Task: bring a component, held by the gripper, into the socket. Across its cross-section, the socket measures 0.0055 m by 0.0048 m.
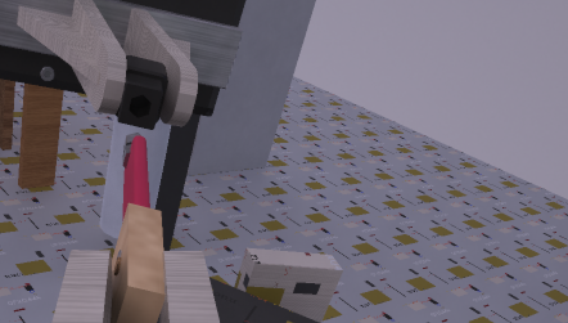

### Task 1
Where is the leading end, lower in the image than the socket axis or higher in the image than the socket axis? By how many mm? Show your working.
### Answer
Leading end at (134, 143), socket at (140, 106)
Gap along the axis ≈ 24.4 mm
Pushed straight in, it lands at (135, 110)
Its miss has a component of 4.2 px toward the bottom of the picture
Scale that way ≈ 4.32 px/mm
Offset = 4.2 / 4.32 = 1.0 mm
So: 1.0 mm lower

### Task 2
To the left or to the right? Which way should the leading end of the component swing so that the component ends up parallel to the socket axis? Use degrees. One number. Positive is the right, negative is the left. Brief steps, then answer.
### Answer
Leading end at (134, 143)
50 mm back along its center line: (136, 262)
If it were straight, that would be at (132, 261)
The difference has a component of 4.0 px to the right
At about 7.55 px/mm, that's 4.0 / 7.55 = 0.5 mm
Its back end leans asin(0.5 / 50) = 1° that way, so its leading end points to the left
So: 1

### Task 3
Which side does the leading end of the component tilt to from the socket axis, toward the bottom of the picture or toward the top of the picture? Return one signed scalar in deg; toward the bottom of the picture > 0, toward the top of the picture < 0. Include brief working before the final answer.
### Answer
Leading end at (134, 143)
50 mm back along its center line: (136, 262)
If it were straight, that would be at (132, 261)
The difference has a component of 0.6 px toward the bottom of the picture
At about 6.66 px/mm, that's 0.6 / 6.66 = 0.1 mm
Its back end leans asin(0.1 / 50) = 0° that way
So: 0

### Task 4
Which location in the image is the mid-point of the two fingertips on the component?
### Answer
(136, 283)

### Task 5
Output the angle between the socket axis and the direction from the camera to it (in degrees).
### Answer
14

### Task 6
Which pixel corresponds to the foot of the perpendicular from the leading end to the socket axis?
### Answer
(140, 138)
